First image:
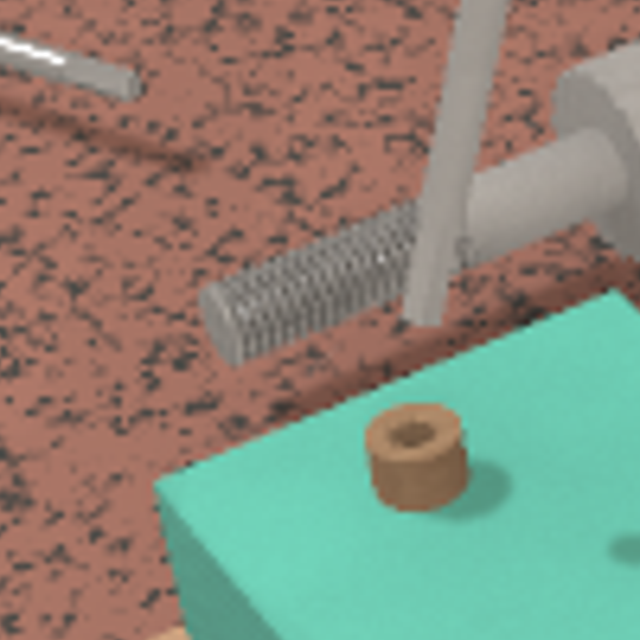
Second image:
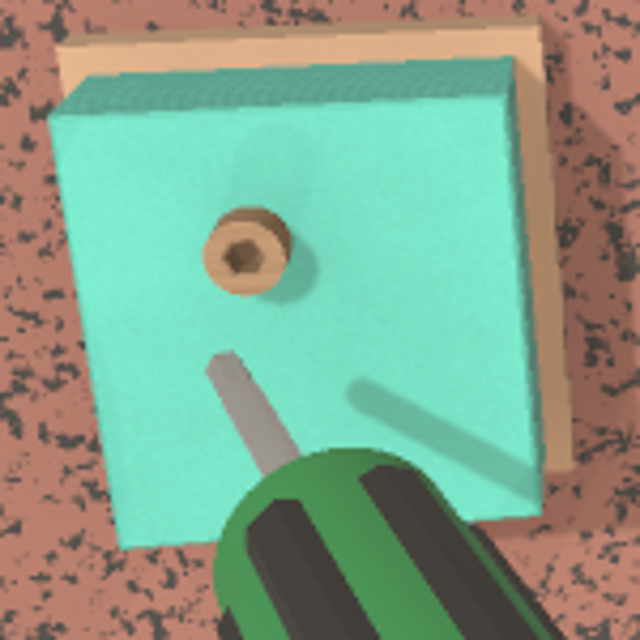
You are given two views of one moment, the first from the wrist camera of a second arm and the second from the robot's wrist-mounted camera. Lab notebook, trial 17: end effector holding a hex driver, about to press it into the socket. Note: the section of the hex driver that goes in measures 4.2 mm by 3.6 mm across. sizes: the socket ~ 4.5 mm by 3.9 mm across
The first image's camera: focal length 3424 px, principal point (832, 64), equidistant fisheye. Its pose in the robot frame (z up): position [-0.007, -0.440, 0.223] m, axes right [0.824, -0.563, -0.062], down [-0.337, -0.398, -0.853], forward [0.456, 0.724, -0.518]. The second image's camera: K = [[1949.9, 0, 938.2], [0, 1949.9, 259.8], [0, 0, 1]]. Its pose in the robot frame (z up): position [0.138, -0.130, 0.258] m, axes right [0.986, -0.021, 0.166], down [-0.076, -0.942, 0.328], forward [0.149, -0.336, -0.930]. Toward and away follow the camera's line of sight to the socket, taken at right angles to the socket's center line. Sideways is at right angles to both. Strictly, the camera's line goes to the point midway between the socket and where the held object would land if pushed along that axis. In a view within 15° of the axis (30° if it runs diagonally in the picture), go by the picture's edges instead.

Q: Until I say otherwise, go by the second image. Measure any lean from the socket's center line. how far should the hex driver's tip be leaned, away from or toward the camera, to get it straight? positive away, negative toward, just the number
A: -11°
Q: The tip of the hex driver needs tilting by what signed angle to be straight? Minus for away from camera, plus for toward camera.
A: +11°
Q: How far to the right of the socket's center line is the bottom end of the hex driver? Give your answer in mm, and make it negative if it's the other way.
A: 3
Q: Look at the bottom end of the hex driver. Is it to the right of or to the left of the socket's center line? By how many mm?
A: right, 3 mm
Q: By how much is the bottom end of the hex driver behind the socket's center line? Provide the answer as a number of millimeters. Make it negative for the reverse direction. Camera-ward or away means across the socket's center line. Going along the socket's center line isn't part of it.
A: 6
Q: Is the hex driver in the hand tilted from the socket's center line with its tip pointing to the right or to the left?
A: left
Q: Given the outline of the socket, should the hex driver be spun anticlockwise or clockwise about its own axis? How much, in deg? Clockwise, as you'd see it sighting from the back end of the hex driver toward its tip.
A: Unclear from this view: somewhere between 23° clockwise and 7° anticlockwise. I'd look again from closer, or from another side.
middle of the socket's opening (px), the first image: (413, 431)
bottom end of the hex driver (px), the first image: (421, 319)
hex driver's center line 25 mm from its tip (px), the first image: (473, 58)
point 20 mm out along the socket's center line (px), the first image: (383, 253)
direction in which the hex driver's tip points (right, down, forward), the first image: [-0.22, 0.92, 0.33]
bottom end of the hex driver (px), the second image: (224, 367)
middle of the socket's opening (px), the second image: (244, 259)
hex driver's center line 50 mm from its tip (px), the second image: (333, 550)
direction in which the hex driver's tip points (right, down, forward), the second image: [-0.49, -0.28, 0.82]
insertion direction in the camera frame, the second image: [-0.17, -0.33, 0.93]
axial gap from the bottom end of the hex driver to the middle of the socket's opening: 17 mm
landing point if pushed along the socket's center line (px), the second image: (249, 313)
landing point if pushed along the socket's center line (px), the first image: (444, 467)
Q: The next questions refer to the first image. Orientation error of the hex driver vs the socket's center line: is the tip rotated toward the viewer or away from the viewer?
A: toward
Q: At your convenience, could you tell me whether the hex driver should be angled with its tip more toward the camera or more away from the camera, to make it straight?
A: Away
